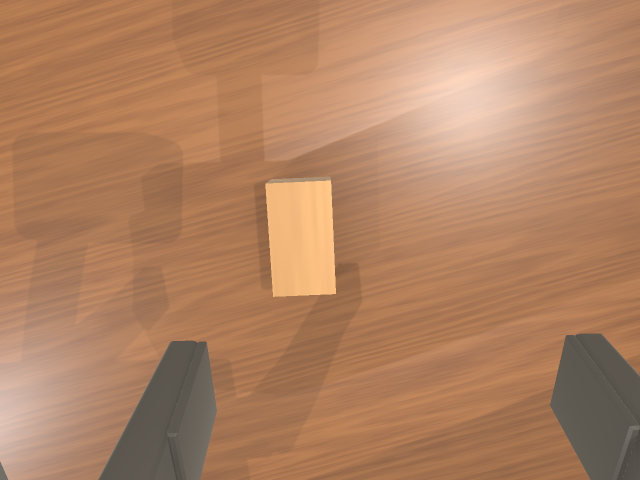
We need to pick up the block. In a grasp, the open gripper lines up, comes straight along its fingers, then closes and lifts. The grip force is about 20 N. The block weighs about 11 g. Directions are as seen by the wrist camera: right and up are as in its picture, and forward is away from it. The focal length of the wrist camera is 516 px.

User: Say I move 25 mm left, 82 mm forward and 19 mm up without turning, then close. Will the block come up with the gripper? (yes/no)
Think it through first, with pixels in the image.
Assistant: Open fingertips: [190, 257] and [373, 254]
Their height above the table: 30 mm
Way in: clear.
Between the pads: nothing. They close 9 mm short of it.
Answer: no

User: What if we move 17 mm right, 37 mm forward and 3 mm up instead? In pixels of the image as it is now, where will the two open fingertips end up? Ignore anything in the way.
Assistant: [308, 327] and [556, 322]

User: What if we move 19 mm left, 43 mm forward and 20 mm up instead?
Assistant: [176, 258] and [412, 253]
